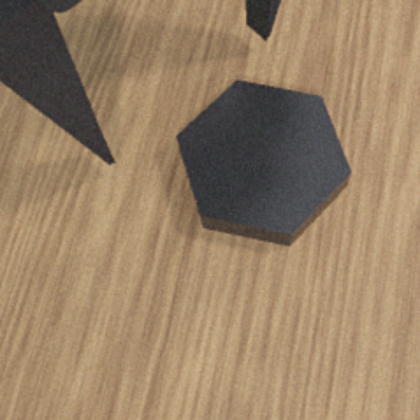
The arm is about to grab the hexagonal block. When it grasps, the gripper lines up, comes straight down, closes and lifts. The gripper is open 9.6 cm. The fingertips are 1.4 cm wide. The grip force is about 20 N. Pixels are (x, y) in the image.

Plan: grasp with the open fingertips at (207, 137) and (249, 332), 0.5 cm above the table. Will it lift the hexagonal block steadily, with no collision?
No.
